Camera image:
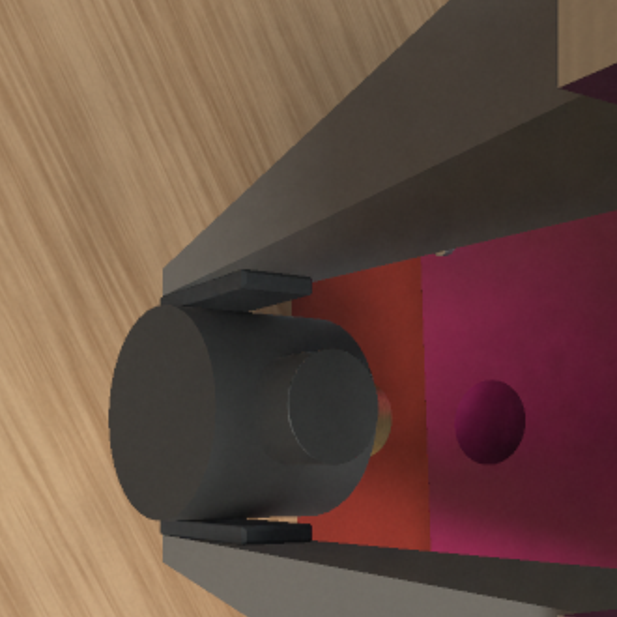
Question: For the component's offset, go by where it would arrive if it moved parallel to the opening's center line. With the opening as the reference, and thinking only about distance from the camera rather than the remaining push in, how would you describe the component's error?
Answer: Further from the camera than the target

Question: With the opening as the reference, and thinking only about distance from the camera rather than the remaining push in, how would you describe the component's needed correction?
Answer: Closer to the camera
